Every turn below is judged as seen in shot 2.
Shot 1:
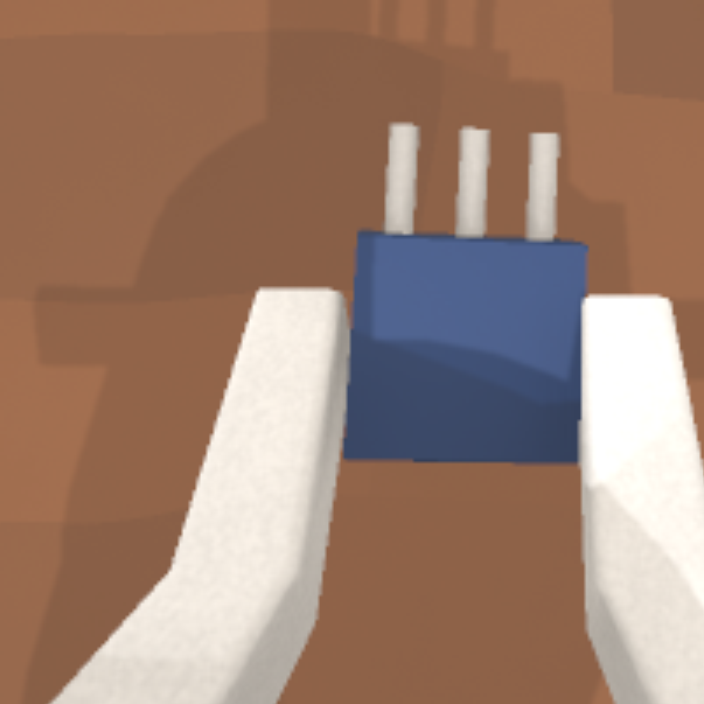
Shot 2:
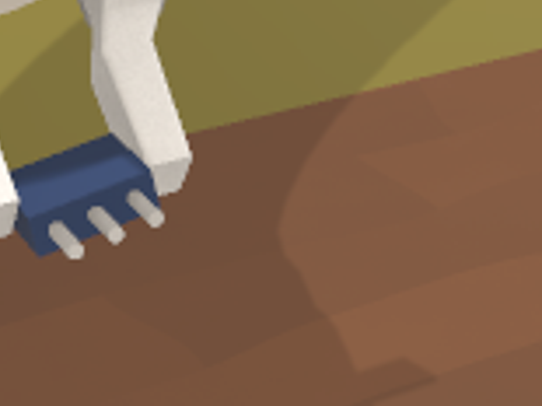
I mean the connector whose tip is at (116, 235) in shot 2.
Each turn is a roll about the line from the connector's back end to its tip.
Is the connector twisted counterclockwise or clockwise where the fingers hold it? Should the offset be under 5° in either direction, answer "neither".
Counterclockwise
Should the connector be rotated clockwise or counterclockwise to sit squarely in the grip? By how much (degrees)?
Clockwise, 9°
